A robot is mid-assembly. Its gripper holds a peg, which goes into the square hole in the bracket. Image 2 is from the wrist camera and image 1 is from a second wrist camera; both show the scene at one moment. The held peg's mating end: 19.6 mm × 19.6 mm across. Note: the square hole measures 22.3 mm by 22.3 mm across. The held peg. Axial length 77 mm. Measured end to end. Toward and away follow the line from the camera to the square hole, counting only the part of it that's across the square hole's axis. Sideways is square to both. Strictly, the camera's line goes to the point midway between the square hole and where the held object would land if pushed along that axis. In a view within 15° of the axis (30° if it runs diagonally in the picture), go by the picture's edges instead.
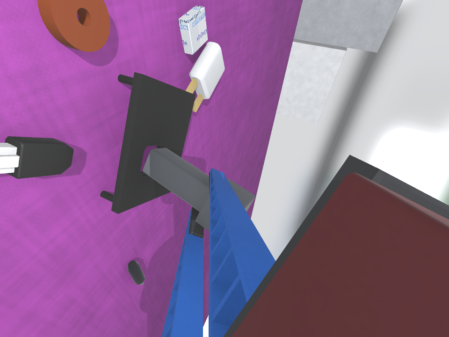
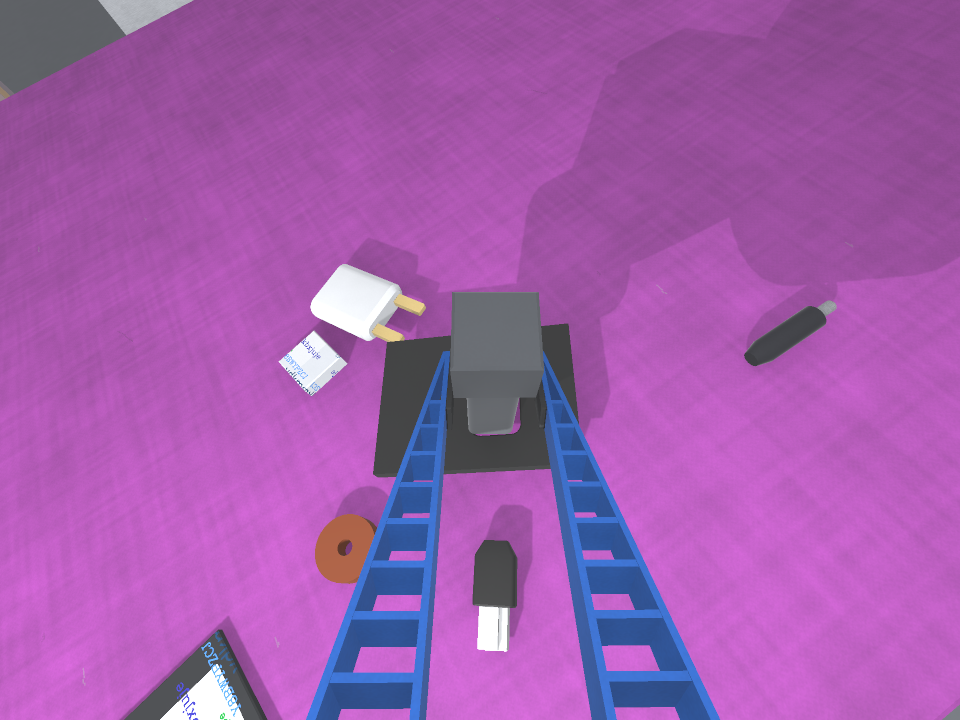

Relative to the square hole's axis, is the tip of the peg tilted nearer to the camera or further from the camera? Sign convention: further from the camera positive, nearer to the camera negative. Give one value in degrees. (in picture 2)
6

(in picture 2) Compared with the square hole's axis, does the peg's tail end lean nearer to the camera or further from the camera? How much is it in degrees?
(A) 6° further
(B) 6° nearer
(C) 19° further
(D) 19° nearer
B

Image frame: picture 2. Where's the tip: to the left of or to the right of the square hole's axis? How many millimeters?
Left, 2 mm

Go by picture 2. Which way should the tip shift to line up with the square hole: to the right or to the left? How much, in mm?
Right, 2 mm

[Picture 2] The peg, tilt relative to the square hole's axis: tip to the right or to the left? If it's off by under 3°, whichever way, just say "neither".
Left

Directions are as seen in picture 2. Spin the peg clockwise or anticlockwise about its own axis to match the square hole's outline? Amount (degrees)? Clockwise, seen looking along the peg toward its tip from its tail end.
0°

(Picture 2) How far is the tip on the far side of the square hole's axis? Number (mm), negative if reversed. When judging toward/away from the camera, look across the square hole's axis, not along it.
-1

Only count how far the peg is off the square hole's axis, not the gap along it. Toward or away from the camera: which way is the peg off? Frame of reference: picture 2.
Toward the camera
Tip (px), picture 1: [155, 159]
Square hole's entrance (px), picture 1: [152, 159]
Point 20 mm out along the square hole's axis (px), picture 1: [174, 168]
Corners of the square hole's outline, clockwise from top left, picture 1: [145, 146], [164, 145], [158, 171], [140, 175]
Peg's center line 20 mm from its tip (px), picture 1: [175, 173]
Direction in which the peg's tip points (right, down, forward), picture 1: [-0.82, -0.51, 0.26]
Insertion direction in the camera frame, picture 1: [-0.90, -0.33, 0.28]
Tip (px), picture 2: [490, 412]
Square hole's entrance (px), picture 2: [495, 410]
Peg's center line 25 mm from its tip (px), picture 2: [491, 392]
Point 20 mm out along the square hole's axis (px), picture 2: [487, 393]
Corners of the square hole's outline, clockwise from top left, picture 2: [471, 390], [518, 386], [520, 432], [471, 435]
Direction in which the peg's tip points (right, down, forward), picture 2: [0.00, 0.44, 0.90]
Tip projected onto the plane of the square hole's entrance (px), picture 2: [491, 415]
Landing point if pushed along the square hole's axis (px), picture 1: [151, 158]

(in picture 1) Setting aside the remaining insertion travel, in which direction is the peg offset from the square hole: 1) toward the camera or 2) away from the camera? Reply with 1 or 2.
1
